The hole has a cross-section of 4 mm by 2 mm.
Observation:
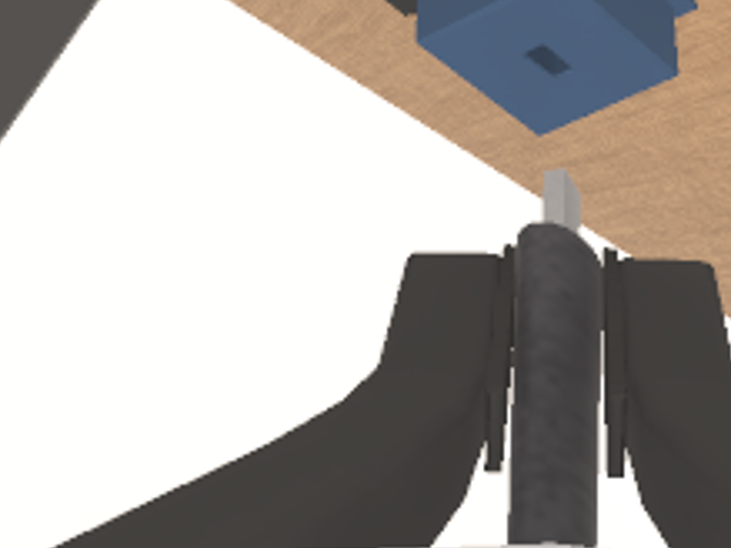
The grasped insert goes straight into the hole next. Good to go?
Not yet. Roll the grasped insert 18° counterclockwise, as seen from its tail end. Shift the grasped insert 1.0 mm left. Then slide it straight in.
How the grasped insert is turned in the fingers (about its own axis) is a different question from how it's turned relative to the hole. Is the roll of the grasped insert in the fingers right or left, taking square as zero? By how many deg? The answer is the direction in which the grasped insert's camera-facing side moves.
Unclear from this view: probably between 45° left and 16° left. A closer look or another angle would help.
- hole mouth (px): (548, 62)
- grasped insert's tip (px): (562, 182)
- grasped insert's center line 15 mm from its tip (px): (557, 366)
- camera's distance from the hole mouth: 12.3 cm
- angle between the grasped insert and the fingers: 36°
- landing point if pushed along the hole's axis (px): (561, 64)
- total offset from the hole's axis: 1.1 mm
